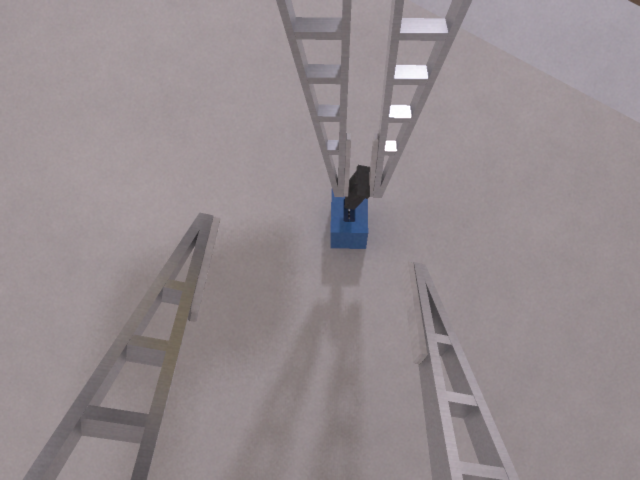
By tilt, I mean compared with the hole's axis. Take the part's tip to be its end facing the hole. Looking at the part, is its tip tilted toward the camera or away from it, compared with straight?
away
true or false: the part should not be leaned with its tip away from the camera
true
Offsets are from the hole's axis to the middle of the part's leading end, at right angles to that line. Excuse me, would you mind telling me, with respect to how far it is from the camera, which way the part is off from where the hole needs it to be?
Too far from the camera
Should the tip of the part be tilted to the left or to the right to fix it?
The tip should be tilted to the right.
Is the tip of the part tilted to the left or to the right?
The tip is tilted to the left.
